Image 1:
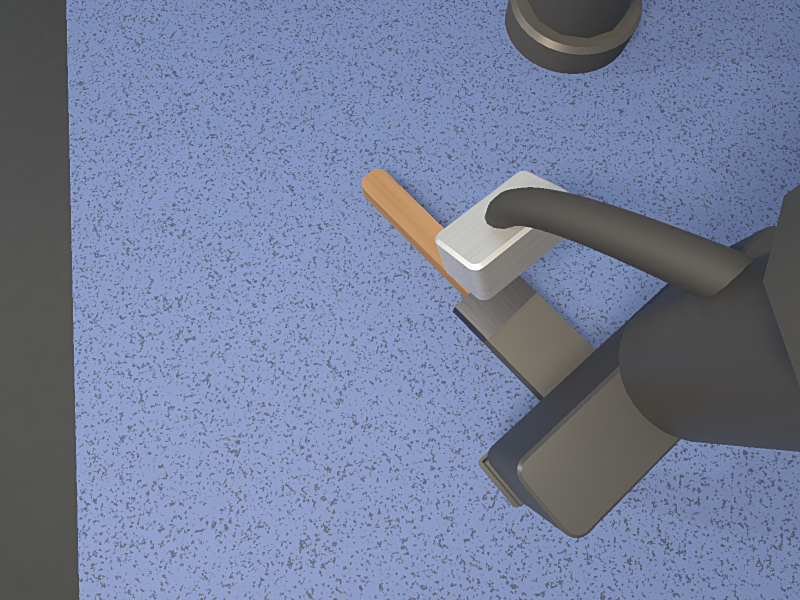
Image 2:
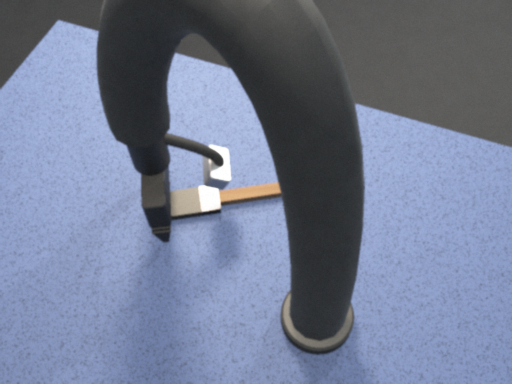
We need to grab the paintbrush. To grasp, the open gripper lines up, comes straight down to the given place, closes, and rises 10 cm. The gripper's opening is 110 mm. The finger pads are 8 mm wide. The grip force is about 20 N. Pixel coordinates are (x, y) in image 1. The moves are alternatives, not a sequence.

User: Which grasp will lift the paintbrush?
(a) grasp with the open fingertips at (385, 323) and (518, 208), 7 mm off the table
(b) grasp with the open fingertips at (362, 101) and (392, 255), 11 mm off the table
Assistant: (a)

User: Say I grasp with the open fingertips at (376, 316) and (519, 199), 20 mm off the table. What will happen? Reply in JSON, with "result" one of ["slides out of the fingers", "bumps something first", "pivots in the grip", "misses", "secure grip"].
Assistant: {"result": "misses"}

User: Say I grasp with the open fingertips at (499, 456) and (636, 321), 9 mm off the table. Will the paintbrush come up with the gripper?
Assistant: No

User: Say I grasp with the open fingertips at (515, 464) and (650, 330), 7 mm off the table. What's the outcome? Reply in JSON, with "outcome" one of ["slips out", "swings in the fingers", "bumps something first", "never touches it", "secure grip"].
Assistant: {"outcome": "never touches it"}

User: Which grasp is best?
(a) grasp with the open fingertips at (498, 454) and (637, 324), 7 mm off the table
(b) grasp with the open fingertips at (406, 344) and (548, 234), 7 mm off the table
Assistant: (b)
